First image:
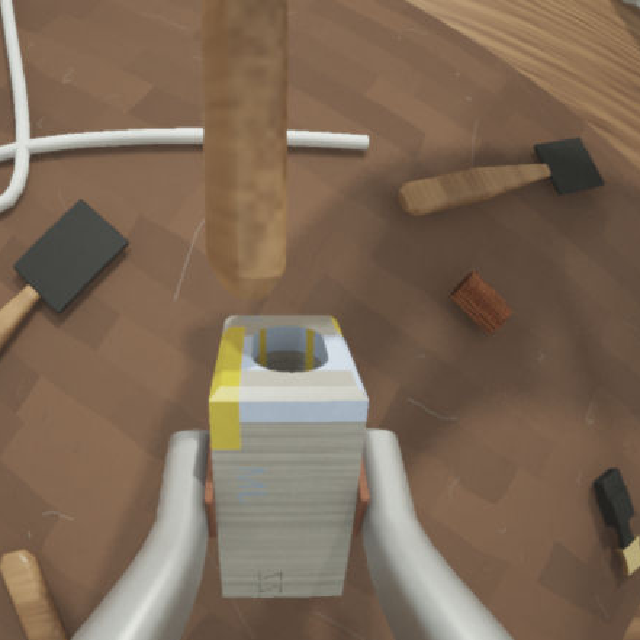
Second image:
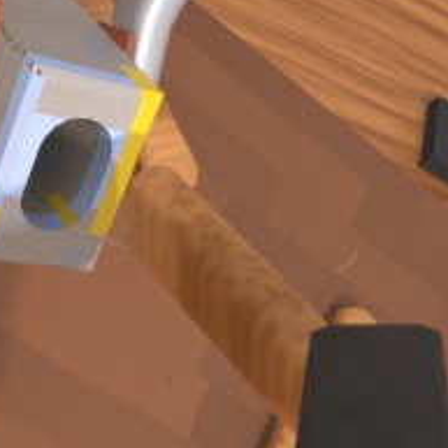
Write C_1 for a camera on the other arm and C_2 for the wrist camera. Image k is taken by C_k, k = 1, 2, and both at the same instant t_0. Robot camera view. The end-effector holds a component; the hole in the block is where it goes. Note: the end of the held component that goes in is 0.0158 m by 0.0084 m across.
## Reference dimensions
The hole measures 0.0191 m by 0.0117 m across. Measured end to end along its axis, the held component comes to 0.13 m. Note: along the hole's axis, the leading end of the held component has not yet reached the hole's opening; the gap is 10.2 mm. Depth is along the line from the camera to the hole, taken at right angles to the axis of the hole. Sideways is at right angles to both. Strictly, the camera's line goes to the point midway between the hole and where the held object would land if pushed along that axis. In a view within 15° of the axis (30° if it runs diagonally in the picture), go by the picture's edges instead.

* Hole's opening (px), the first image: (288, 346)
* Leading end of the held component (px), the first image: (244, 289)
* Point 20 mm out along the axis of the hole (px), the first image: (291, 219)
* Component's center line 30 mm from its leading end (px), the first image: (243, 77)
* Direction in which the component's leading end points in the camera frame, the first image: [0.00, 0.90, 0.43]
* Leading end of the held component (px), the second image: (142, 200)
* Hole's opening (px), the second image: (67, 175)
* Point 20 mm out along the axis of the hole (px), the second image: (124, 248)
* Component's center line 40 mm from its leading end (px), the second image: (283, 351)
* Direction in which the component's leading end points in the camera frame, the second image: [-0.56, -0.58, 0.59]
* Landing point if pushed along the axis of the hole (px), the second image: (113, 165)
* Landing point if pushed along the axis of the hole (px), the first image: (245, 354)
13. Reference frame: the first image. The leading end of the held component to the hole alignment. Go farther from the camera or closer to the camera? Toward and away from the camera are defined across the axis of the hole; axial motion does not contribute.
Farther
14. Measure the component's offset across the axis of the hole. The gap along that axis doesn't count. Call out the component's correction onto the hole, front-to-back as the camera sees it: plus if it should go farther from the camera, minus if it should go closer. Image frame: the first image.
+3.1 mm
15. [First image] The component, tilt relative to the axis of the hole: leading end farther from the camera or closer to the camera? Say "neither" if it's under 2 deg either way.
Farther
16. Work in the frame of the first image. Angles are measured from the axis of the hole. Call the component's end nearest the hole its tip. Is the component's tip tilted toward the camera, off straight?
No.
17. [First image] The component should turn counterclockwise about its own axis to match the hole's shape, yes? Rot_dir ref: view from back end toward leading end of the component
No
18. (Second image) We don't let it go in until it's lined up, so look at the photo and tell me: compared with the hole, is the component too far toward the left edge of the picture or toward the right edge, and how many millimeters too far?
Toward the right edge, 6.4 mm
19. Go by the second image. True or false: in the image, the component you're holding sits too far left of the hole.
False
